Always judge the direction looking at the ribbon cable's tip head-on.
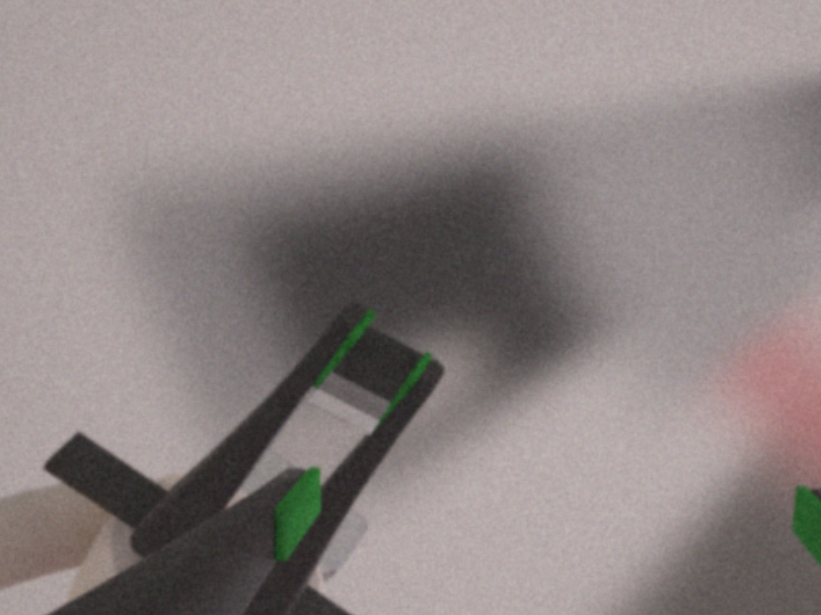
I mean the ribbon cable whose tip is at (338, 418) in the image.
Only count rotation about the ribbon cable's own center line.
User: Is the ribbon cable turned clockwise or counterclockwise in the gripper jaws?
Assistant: counterclockwise
